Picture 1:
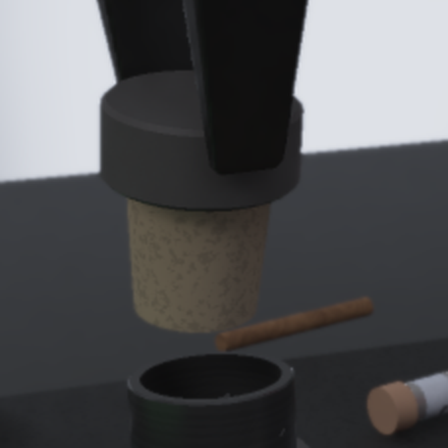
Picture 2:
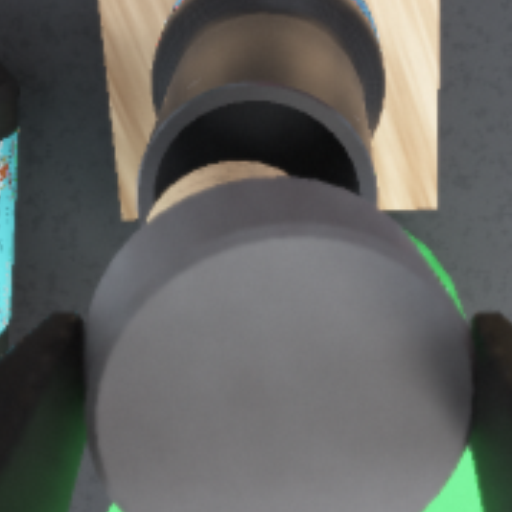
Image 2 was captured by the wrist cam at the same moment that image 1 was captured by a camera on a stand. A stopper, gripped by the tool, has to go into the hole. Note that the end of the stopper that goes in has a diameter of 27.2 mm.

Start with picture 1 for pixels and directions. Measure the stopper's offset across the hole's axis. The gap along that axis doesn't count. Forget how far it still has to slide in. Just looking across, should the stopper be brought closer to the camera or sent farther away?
closer

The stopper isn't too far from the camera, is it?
Yes, it is.

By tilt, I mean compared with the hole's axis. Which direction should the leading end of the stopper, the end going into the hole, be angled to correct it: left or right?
right

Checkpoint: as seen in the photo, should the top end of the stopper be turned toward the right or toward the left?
left

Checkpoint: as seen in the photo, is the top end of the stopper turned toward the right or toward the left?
right

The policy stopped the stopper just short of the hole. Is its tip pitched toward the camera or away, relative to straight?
Its tip is pitched away from the camera.

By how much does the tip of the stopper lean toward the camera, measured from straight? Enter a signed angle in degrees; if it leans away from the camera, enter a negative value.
-9°

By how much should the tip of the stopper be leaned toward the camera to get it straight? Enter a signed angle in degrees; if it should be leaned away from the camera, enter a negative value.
9°

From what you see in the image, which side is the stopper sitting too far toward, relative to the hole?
The left
